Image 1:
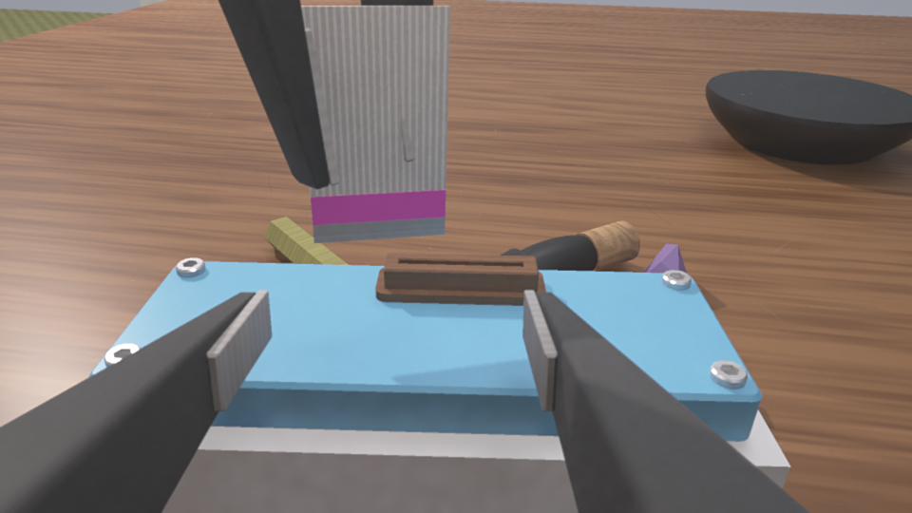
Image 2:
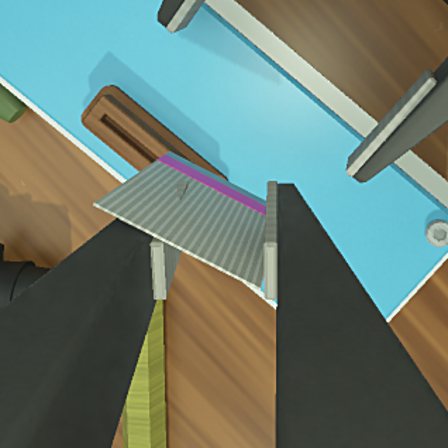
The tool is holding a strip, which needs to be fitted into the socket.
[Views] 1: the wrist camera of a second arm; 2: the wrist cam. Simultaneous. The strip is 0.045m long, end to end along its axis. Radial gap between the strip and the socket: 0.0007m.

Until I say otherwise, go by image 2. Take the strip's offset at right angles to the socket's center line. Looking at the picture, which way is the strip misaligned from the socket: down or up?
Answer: Down
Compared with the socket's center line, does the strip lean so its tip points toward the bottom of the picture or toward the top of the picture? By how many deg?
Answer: Up, 1°
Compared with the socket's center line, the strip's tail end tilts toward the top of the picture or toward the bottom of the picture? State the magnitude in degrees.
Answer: Down, 1°
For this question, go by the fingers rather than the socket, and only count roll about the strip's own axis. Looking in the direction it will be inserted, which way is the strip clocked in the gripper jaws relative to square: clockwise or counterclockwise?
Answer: Clockwise
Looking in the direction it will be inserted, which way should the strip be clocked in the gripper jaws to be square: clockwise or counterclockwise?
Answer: Counterclockwise
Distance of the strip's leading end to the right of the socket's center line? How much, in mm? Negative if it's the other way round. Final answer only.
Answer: +18.7
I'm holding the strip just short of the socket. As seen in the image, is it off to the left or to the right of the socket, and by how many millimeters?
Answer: To the right, 18.7 mm
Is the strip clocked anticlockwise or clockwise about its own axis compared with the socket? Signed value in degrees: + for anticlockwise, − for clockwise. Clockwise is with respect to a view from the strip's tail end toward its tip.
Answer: +13
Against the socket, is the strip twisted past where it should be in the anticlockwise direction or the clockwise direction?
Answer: anticlockwise
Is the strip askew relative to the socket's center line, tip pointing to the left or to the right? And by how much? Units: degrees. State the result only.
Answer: Right, 1°
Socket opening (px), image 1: (461, 262)
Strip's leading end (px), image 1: (380, 238)
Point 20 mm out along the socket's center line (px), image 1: (463, 179)
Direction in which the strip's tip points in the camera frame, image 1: [-0.02, 0.89, 0.46]
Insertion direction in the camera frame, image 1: [-0.02, 0.88, 0.48]
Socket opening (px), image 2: (149, 155)
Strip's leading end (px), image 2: (224, 181)
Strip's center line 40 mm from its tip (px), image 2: (184, 237)
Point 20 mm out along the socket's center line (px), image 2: (124, 171)
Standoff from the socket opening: 10.5 mm
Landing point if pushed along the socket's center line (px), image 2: (230, 172)
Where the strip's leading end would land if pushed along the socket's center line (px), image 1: (382, 281)
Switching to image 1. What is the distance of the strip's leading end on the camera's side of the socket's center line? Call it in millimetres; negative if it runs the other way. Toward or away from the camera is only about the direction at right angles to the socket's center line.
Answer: +8.2
